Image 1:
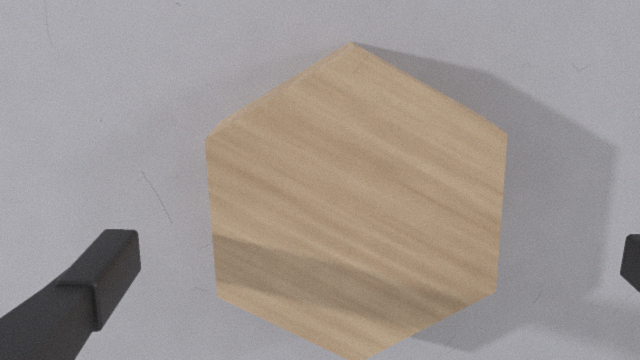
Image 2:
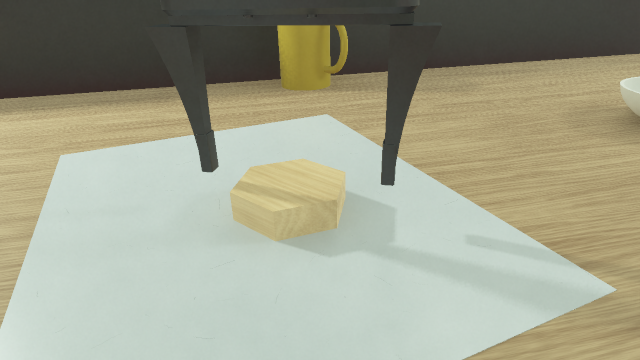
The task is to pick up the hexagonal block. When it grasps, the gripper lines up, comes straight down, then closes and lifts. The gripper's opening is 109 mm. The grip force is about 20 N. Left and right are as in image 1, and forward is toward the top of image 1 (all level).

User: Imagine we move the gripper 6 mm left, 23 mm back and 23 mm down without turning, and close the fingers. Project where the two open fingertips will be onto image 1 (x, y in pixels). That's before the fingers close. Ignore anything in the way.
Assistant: (148, 294) and (546, 298)

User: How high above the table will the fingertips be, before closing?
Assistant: 5 mm

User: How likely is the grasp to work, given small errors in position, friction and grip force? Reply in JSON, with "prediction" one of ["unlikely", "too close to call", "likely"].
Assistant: {"prediction": "unlikely"}

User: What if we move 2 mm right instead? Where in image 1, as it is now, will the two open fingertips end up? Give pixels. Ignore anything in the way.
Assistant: (149, 250) and (631, 254)
